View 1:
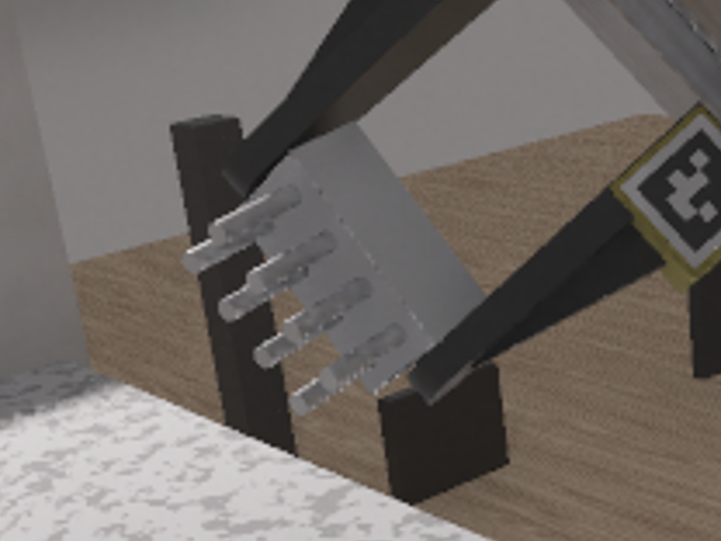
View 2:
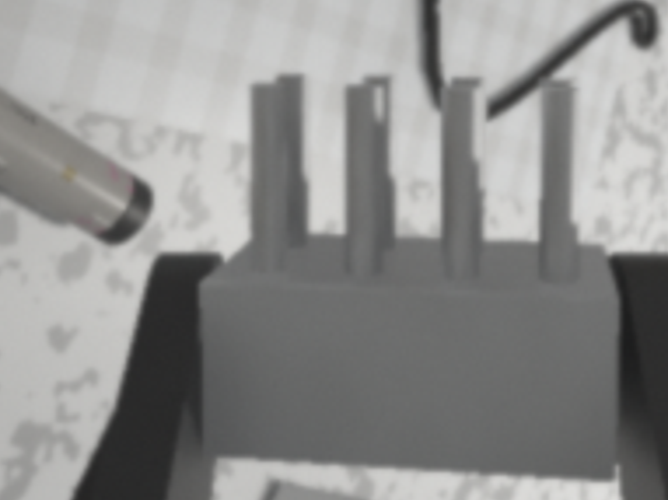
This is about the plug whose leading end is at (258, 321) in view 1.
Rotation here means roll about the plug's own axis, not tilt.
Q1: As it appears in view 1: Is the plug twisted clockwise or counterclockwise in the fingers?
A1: clockwise

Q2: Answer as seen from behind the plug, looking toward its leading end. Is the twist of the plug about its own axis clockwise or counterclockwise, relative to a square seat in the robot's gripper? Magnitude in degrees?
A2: counterclockwise, 7°

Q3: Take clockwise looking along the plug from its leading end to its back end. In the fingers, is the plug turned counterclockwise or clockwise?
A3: clockwise

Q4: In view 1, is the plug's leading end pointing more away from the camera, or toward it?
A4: toward
